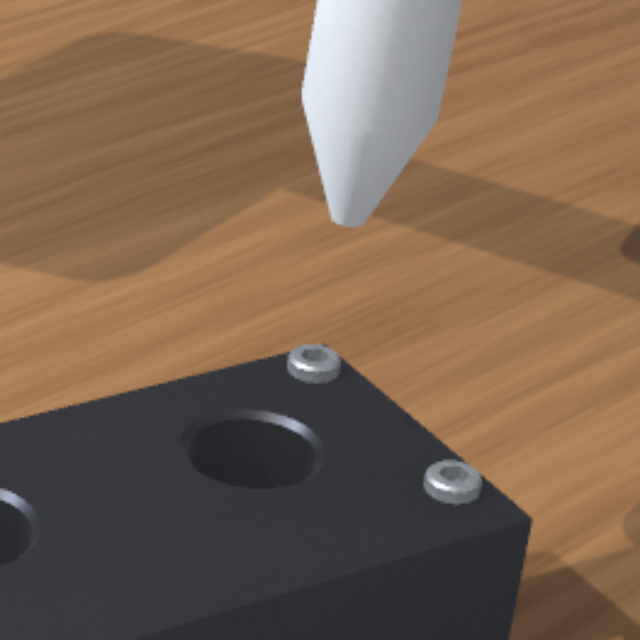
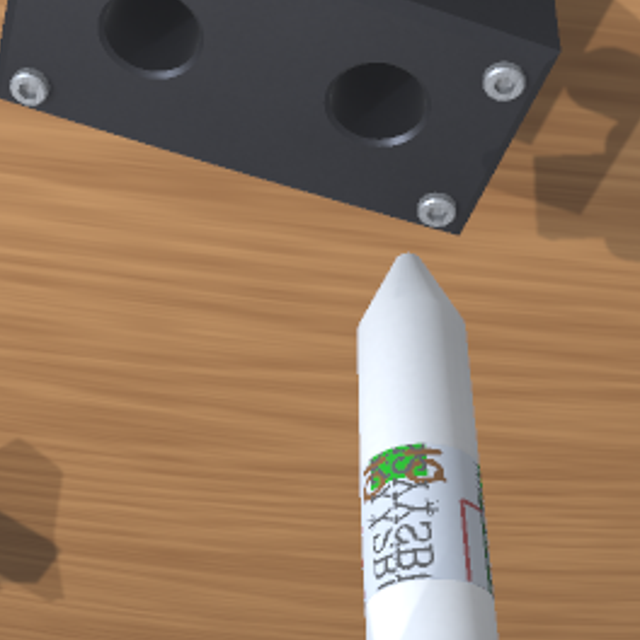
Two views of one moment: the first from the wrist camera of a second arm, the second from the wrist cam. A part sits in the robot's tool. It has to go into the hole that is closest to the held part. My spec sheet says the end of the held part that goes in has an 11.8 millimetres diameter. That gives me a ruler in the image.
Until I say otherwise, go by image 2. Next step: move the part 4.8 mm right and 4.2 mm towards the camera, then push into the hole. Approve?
No. That move goes the wrong way. Swing the part's back end 4° left, pivoting on its leading end. Shift the part 4.8 mm left and 4.2 mm towards the camera. Then guide it straight in.
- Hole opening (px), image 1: (252, 448)
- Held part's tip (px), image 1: (347, 219)
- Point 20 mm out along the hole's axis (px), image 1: (272, 255)
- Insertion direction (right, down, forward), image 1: [-0.06, 0.79, 0.61]
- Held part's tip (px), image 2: (408, 261)
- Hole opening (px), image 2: (377, 105)
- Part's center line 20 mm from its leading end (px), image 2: (415, 402)
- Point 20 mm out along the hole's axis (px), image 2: (369, 211)
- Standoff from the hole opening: 23.5 mm
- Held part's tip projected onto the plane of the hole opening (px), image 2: (413, 133)
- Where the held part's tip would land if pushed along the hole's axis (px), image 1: (319, 448)

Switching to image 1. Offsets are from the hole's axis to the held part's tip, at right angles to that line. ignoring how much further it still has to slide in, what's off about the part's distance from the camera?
it's too far

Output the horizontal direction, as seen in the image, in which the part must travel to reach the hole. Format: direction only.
left

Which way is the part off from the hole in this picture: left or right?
right

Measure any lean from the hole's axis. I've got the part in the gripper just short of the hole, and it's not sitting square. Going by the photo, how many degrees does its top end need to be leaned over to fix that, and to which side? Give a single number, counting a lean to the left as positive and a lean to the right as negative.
4°
